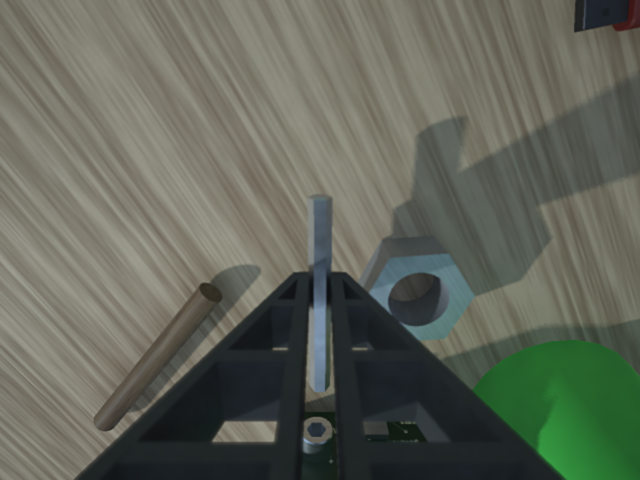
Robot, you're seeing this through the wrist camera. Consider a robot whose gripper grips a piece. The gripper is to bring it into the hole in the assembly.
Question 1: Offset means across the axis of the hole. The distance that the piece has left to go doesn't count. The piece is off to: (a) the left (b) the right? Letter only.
b

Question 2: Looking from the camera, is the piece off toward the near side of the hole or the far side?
Near side

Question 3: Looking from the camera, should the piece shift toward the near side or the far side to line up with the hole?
Far side

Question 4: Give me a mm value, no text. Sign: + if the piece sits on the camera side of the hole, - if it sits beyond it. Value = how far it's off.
1.9
